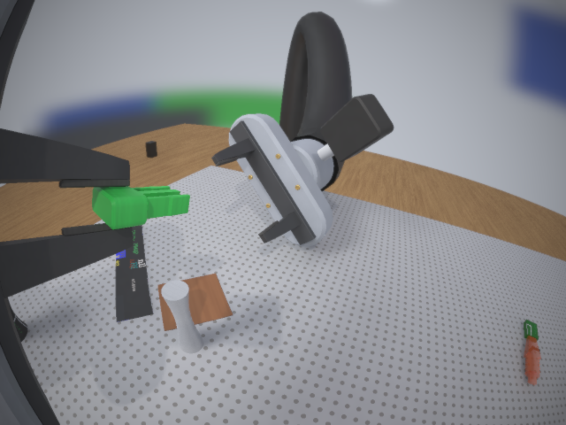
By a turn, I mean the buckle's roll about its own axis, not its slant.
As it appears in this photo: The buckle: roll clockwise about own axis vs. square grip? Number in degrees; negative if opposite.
18
